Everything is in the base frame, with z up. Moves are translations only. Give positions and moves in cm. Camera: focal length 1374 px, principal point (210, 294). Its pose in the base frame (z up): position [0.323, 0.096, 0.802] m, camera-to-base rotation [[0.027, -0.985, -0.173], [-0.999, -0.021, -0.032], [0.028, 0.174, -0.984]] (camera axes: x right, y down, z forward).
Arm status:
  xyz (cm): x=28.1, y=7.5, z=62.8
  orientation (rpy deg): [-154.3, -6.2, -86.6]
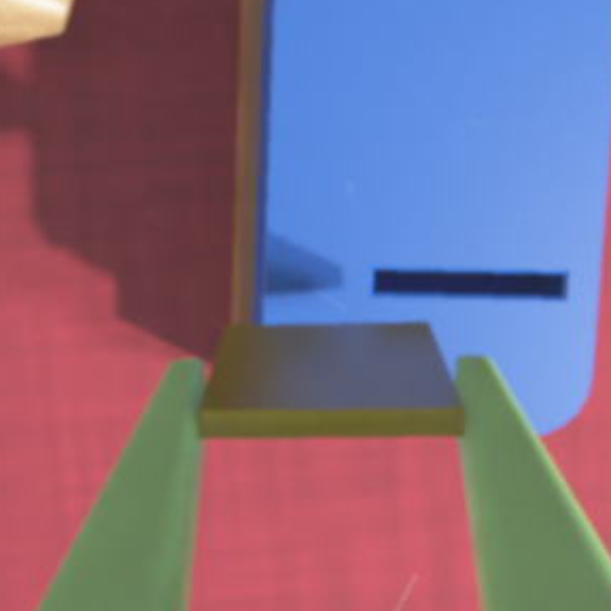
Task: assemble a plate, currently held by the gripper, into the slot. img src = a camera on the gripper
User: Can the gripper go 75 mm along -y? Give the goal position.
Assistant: x=28.1, y=0.0, z=62.8
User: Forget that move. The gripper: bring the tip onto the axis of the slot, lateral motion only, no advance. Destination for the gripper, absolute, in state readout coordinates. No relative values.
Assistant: x=28.8, y=5.0, z=62.8
